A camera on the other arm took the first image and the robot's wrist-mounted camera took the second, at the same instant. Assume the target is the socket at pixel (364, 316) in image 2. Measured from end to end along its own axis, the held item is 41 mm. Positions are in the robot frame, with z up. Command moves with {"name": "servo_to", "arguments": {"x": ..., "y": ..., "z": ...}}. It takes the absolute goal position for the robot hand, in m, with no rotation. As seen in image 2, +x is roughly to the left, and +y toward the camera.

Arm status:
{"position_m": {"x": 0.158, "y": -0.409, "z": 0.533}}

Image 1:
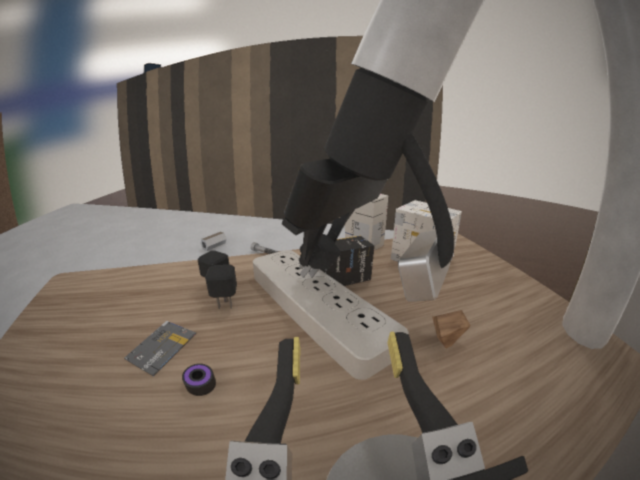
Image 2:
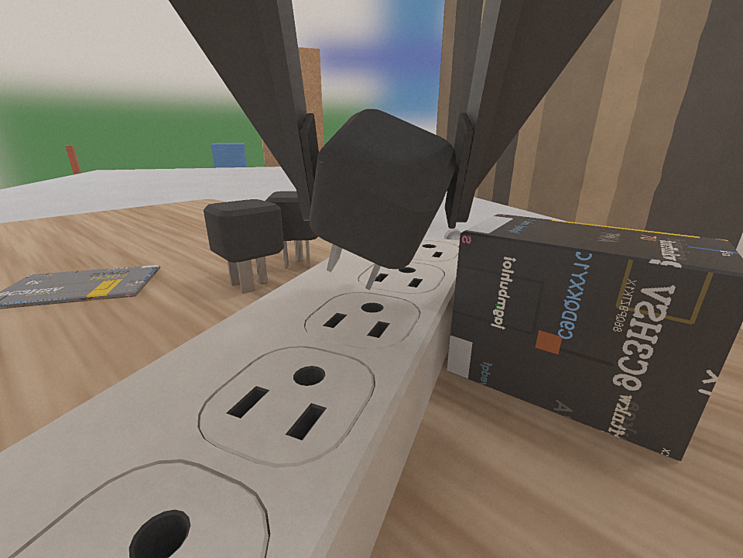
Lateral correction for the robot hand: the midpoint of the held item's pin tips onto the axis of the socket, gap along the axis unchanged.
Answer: {"name": "servo_to", "arguments": {"x": 0.158, "y": -0.392, "z": 0.533}}
